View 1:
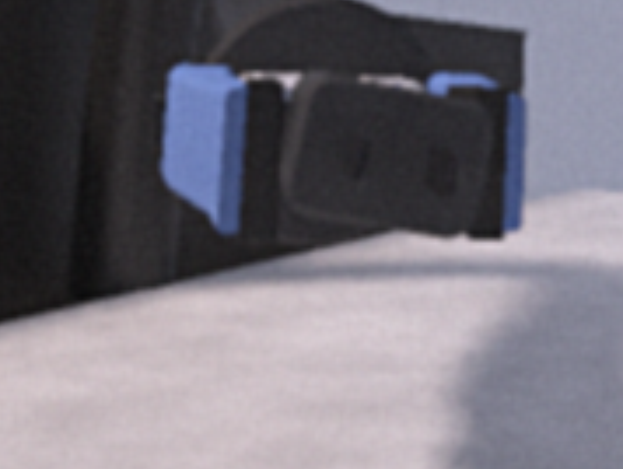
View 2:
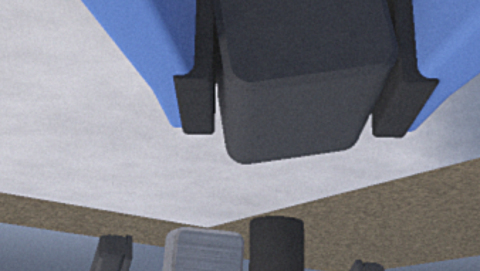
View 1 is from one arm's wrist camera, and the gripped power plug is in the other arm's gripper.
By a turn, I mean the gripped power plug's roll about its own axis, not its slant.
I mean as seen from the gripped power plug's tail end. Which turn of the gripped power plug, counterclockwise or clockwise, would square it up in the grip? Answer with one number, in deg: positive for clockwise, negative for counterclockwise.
10
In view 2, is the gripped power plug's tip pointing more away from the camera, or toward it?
Away
